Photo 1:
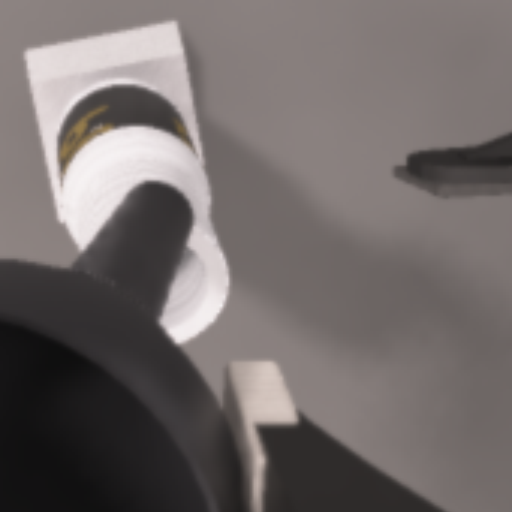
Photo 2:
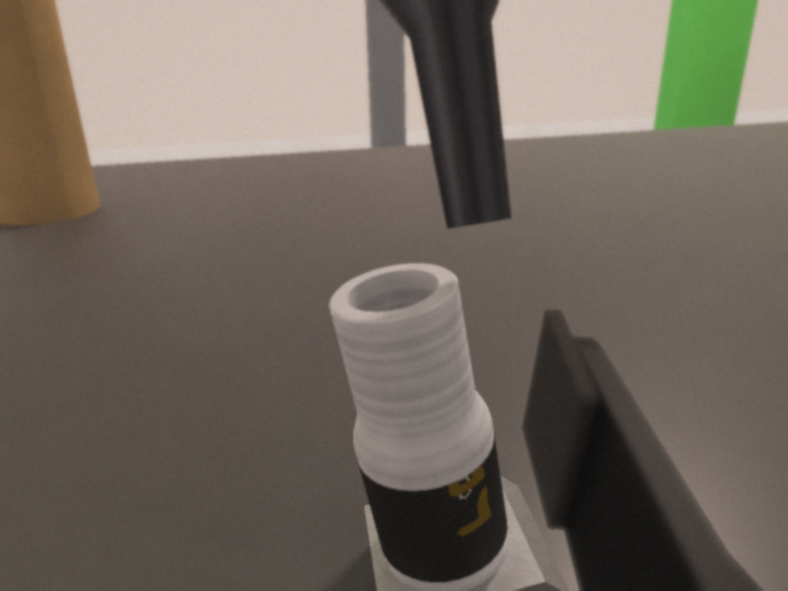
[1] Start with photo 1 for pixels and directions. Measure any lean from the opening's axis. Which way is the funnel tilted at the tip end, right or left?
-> Right
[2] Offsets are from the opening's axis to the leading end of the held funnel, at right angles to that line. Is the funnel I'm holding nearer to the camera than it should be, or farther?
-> It's nearer than it should be.
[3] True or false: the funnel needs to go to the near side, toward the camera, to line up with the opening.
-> False
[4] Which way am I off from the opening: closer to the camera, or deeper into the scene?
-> Closer to the camera.
